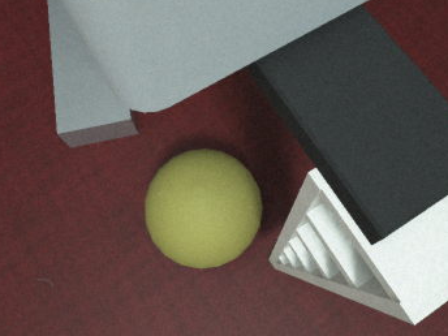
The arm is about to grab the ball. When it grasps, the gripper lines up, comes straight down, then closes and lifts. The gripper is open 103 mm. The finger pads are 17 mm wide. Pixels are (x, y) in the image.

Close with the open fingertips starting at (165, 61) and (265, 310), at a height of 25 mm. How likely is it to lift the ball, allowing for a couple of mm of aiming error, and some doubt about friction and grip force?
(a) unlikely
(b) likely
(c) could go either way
b
